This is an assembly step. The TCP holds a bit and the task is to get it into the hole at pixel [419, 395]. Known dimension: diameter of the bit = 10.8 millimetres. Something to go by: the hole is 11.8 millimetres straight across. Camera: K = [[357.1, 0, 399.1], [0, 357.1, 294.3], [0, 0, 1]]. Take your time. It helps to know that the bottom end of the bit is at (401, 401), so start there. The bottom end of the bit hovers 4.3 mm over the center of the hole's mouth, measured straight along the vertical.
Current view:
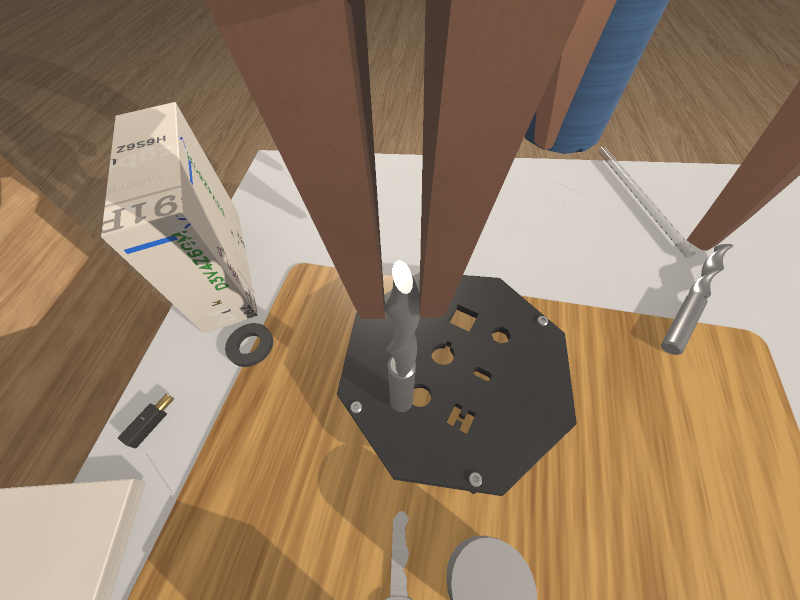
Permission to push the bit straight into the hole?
No. Tilt the bit's rear end 3° left, pivoting on its leading end. Move the bit 9 mm right and 4 mm away from the camera. Then guide it straight in.
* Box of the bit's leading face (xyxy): [392, 392, 410, 410]
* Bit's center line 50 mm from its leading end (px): (401, 359)
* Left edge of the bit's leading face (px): (392, 402)
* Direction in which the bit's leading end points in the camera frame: [0.00, 0.56, 0.83]
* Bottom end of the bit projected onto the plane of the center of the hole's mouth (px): (401, 404)
